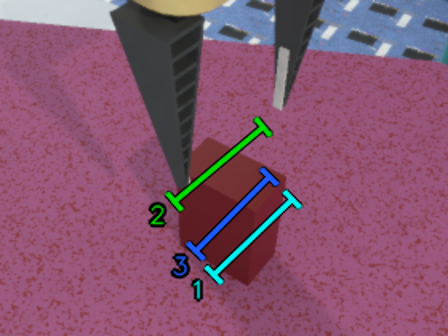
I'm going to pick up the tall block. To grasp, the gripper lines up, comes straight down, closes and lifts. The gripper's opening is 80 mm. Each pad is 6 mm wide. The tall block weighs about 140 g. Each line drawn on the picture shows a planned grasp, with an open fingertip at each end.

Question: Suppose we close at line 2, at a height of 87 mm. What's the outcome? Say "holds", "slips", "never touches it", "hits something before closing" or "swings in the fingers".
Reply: never touches it
